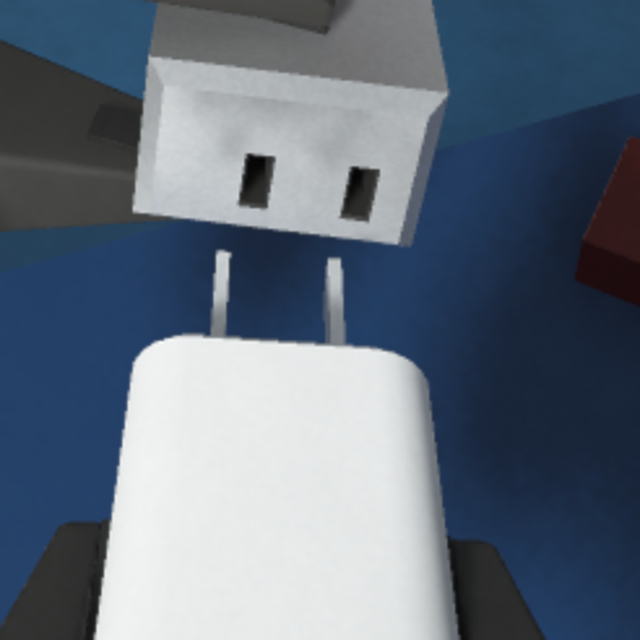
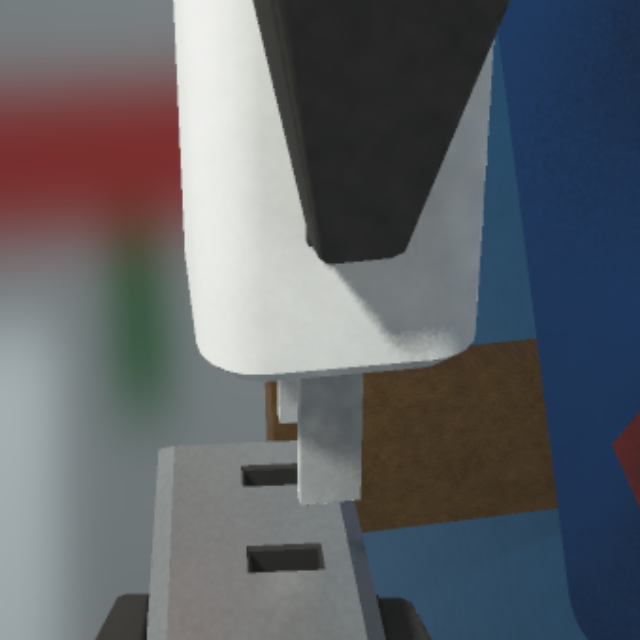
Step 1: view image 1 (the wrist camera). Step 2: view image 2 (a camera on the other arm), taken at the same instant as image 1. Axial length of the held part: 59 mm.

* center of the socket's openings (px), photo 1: (308, 188)
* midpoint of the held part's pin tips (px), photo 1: (277, 272)
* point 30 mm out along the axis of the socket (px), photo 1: (312, 396)
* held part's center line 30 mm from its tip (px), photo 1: (274, 515)
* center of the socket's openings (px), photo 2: (280, 513)
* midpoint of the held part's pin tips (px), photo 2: (316, 457)
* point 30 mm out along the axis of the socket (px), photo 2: (277, 287)
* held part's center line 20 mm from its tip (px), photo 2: (317, 297)
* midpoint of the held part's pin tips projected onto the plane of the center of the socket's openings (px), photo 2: (316, 533)
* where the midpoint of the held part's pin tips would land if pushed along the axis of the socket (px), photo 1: (278, 208)
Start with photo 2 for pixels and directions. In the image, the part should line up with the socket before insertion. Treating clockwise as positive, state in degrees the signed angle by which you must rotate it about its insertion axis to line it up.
+4°
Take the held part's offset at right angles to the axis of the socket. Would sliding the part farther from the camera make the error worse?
No
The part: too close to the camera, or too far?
Too close
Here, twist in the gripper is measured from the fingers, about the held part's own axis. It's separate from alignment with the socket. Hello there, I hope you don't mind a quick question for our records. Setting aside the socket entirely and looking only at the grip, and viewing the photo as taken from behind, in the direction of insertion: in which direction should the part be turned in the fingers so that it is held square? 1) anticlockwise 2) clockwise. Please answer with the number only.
1
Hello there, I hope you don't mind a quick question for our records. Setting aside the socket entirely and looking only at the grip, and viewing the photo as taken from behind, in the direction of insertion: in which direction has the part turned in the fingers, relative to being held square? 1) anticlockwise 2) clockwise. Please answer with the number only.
2
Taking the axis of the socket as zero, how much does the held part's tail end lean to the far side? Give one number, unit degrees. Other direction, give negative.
0
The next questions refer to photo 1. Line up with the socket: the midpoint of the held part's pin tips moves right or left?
right
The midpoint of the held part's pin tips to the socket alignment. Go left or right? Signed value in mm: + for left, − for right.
-3.7
